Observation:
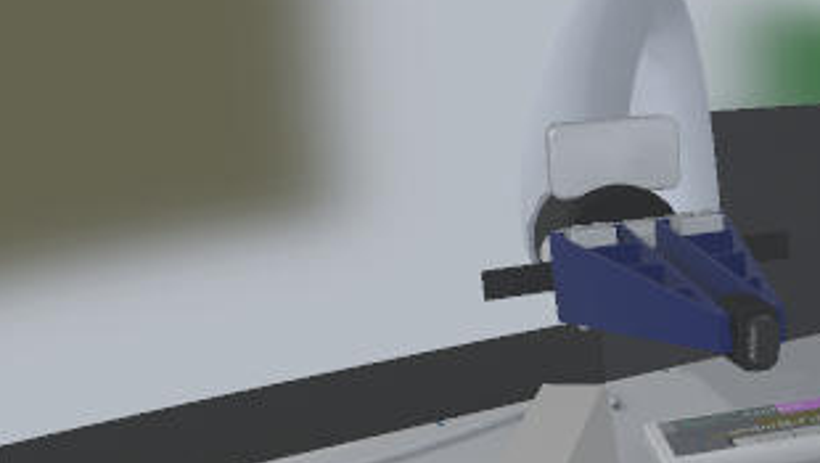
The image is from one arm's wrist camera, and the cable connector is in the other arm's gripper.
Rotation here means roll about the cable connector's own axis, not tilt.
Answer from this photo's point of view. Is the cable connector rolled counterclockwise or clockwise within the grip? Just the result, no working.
clockwise
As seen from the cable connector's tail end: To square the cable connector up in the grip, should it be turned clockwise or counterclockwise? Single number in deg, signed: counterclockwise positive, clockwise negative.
-7
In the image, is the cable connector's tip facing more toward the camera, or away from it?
toward
